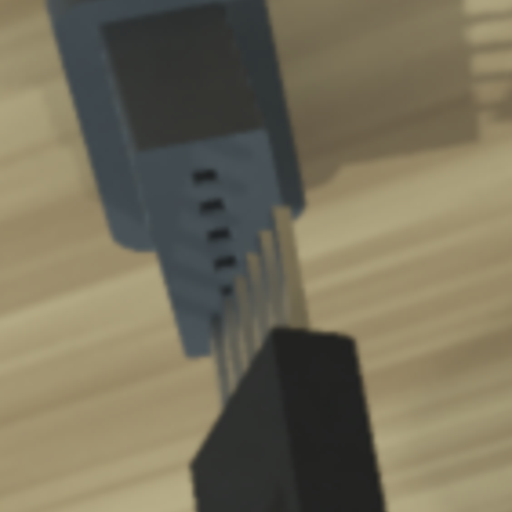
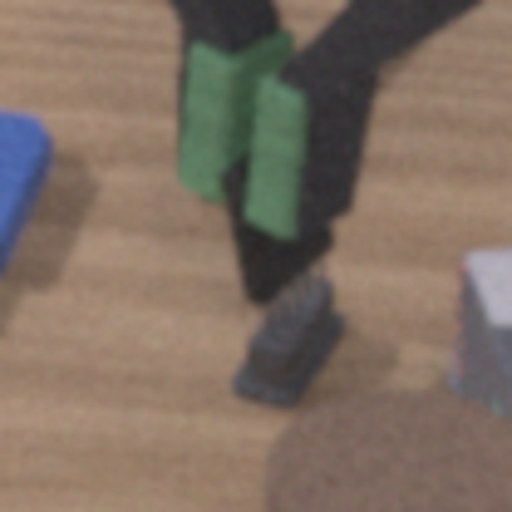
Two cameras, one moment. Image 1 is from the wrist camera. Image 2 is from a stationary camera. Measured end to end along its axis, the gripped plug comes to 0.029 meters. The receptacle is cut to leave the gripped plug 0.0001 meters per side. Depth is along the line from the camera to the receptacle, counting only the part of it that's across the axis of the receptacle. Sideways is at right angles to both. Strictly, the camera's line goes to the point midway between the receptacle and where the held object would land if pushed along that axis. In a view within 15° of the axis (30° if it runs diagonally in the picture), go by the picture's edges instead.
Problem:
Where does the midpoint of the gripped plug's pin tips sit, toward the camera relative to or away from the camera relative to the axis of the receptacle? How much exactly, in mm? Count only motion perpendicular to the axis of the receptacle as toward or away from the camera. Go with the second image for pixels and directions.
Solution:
0.1 mm toward
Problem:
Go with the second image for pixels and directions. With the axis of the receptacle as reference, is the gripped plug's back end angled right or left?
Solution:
Left
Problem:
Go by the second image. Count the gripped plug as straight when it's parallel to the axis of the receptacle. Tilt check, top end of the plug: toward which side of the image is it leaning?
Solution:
Left
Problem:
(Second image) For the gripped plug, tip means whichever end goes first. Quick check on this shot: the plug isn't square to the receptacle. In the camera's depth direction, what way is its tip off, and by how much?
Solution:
Away from the camera, 2°
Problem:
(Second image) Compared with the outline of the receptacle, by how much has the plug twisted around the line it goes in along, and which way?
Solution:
Clockwise, 18°.
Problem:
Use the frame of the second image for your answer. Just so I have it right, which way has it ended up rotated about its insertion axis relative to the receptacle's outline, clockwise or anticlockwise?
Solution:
Clockwise
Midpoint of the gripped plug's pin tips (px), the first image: [246, 268]
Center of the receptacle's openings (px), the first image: [224, 250]
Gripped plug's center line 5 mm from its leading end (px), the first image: [264, 380]
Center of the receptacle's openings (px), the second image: [291, 311]
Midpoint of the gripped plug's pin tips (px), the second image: [297, 306]
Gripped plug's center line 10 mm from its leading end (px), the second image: [286, 251]
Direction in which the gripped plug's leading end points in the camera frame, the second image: [0.08, 0.79, 0.61]
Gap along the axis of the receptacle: 1.1 mm
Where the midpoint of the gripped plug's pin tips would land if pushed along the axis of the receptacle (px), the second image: [296, 312]
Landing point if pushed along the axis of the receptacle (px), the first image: [239, 245]
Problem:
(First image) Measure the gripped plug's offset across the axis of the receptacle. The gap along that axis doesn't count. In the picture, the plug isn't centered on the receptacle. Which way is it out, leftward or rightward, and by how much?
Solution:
Rightward, 0.8 mm
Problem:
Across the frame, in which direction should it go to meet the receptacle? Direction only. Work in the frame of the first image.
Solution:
left
